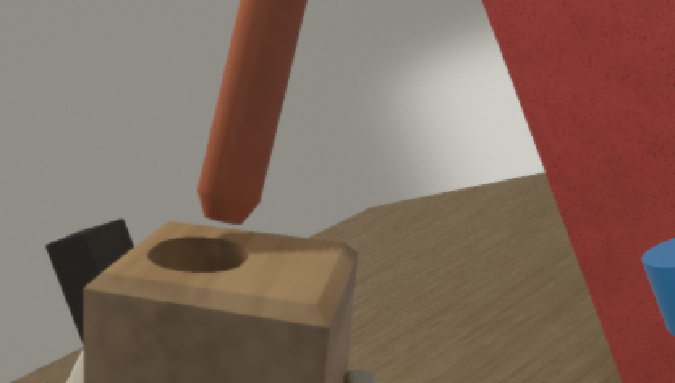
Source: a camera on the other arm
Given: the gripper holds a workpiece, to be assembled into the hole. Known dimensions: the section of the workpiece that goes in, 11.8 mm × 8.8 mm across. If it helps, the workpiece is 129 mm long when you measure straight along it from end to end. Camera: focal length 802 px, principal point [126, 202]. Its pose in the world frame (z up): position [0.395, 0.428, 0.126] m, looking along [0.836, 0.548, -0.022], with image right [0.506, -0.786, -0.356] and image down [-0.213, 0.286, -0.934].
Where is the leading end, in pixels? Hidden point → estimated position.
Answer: [223, 220]

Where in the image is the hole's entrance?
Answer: [198, 253]

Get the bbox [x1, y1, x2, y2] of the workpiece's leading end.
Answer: [204, 216, 241, 224]

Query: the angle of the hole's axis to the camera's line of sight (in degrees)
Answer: 72°

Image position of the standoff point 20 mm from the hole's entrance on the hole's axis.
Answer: [203, 124]

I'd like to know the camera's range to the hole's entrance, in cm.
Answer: 12.4 cm

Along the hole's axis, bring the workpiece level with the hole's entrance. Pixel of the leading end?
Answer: [222, 242]

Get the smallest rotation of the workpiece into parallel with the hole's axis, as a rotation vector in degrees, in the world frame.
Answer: [-5, -12, -6]

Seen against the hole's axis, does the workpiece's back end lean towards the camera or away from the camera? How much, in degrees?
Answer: Away, 11°

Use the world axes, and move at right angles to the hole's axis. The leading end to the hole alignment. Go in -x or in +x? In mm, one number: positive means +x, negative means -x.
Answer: -7.2

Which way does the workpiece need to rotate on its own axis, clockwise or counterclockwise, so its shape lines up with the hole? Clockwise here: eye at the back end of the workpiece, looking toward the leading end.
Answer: Counterclockwise

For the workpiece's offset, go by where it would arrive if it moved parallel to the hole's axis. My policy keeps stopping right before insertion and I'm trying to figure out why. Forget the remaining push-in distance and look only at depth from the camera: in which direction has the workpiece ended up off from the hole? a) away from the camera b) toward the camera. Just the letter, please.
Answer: a

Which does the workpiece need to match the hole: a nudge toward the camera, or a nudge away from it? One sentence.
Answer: It needs a nudge toward the camera.

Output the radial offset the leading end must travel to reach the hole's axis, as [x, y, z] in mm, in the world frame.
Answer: [-7.2, 0.7, 0.3]

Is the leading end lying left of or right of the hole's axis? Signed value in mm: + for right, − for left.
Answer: +3.6

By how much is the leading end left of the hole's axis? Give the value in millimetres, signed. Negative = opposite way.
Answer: -3.6

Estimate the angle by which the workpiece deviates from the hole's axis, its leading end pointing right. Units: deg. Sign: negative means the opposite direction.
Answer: -10

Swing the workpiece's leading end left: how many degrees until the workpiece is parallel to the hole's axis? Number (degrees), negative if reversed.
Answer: -10
